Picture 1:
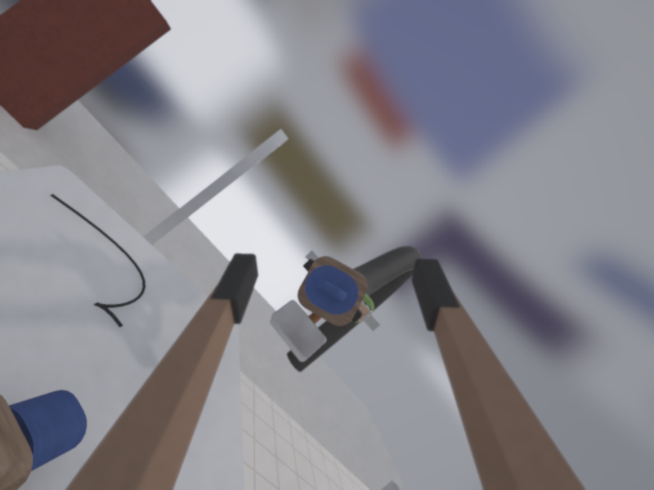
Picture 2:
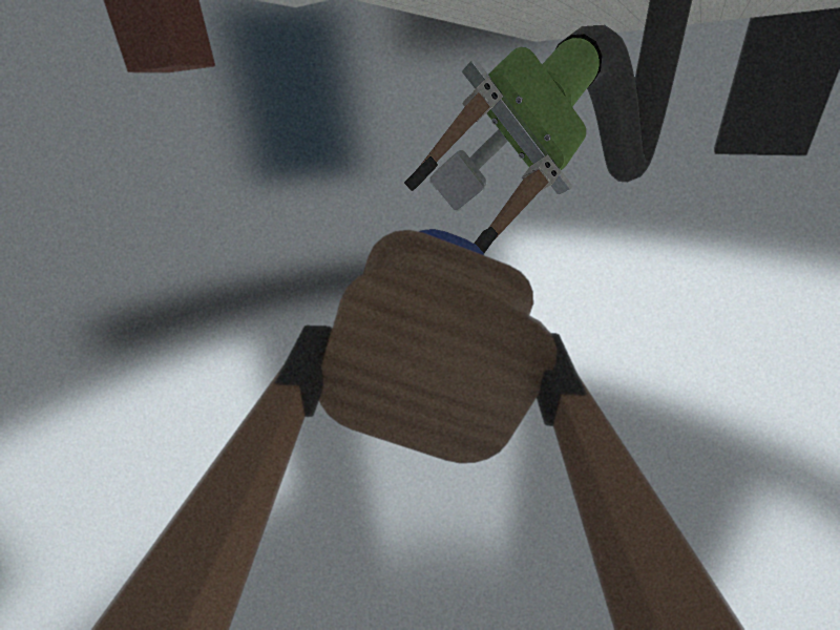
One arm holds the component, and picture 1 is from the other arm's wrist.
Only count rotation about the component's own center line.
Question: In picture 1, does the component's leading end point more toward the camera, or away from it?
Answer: toward
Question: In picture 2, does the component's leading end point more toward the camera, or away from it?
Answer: away
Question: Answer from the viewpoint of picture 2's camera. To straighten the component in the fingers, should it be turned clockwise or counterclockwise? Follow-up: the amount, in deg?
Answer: 19 degrees counterclockwise
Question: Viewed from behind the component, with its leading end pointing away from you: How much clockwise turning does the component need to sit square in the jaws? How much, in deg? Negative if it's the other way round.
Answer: -19
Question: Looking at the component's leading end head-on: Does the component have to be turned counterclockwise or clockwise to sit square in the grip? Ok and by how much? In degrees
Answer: 19 degrees clockwise
